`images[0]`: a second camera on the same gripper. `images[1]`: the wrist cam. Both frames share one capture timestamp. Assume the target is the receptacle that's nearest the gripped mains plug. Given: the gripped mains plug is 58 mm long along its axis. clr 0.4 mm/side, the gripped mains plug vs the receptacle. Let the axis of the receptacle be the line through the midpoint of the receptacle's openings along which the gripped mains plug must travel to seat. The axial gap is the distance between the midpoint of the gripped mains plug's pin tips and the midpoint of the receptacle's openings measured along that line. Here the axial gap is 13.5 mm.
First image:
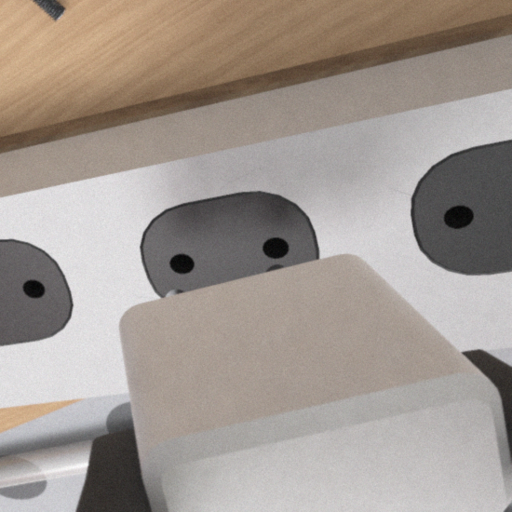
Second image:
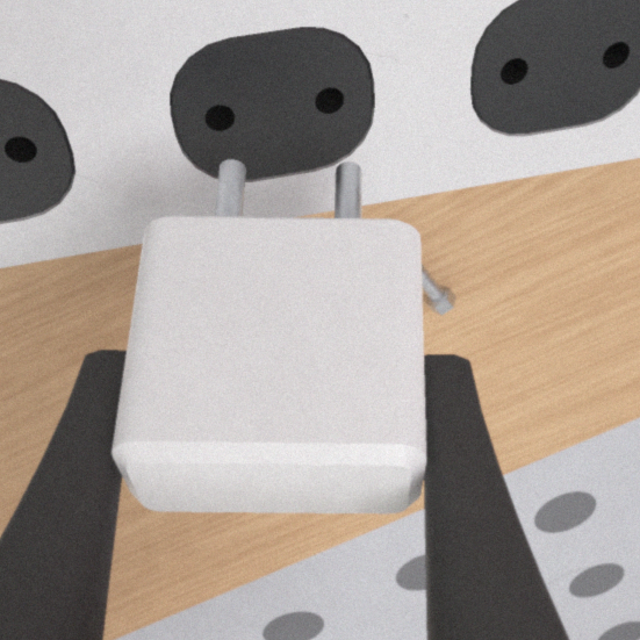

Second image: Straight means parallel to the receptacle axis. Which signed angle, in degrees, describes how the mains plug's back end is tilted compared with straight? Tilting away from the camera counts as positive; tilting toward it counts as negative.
+8°
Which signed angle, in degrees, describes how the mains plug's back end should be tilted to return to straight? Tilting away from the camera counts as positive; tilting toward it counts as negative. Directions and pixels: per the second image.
-8°
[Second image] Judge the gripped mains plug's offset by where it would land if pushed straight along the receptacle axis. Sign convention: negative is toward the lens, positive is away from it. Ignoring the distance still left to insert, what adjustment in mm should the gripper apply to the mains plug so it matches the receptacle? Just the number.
-2.4
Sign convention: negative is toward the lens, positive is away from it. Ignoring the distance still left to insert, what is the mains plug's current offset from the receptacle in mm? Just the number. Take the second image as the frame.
2.4
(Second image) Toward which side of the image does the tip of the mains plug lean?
Right
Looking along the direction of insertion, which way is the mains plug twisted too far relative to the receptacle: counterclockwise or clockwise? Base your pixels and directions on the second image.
clockwise
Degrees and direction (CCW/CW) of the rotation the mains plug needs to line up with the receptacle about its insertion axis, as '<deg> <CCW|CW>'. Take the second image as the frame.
2 CCW
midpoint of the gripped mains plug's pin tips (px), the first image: [225, 286]
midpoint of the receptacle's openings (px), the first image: [228, 256]
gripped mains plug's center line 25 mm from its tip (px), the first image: [259, 351]
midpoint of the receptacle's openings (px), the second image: [275, 109]
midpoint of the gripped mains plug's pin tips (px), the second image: [291, 167]
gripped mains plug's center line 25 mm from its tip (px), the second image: [283, 291]
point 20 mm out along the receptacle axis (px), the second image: [295, 180]
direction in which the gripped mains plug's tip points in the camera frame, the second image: [0.00, -0.88, 0.47]
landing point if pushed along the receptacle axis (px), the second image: [277, 121]
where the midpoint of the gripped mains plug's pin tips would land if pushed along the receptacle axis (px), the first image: [224, 246]
